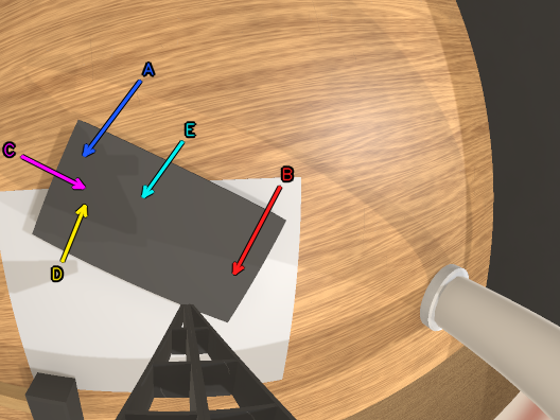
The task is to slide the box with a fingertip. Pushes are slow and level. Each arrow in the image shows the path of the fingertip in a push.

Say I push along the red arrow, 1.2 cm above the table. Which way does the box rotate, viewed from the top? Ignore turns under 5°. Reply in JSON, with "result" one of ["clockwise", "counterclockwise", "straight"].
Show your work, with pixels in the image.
The push goes from [279, 187] to [234, 273].
In the image, it goes mostly down.
The center of mass is at [157, 225].
The push's line passes right of the center of mass.
Pushing down, right of the center of mass, turns it clockwise.
Answer: {"result": "clockwise"}
